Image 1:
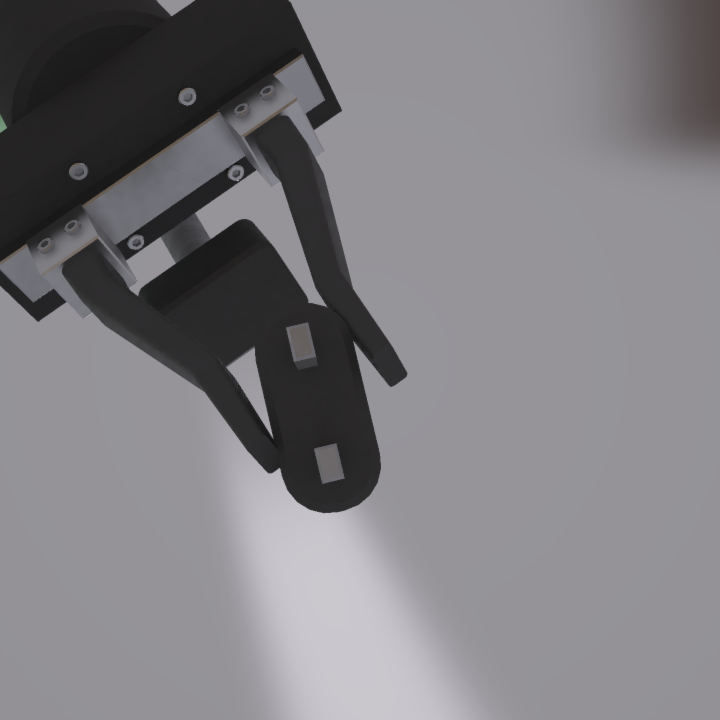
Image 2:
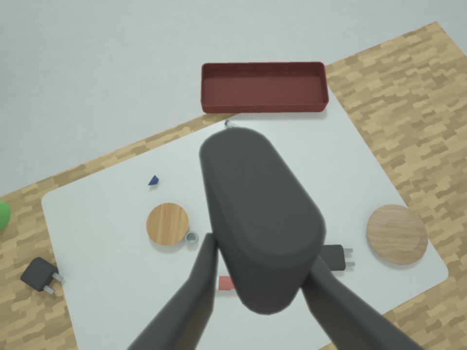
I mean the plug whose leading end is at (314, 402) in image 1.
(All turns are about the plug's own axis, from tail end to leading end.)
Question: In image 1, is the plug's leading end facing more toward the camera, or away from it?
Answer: toward
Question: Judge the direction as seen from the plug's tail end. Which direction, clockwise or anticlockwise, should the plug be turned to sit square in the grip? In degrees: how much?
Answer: clockwise, 22°
